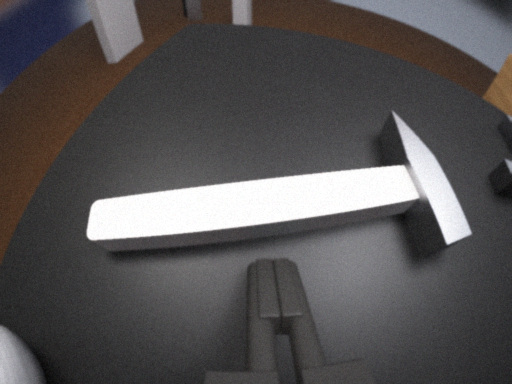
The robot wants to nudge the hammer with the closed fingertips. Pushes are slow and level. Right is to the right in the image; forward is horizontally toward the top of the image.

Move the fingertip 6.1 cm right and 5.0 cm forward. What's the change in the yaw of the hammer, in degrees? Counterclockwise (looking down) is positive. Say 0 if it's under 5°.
-27

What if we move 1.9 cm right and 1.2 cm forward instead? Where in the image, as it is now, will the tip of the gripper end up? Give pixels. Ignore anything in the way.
(306, 244)

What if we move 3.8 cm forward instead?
(270, 202)

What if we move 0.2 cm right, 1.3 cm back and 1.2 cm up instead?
(280, 289)

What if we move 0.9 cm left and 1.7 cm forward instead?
(253, 237)
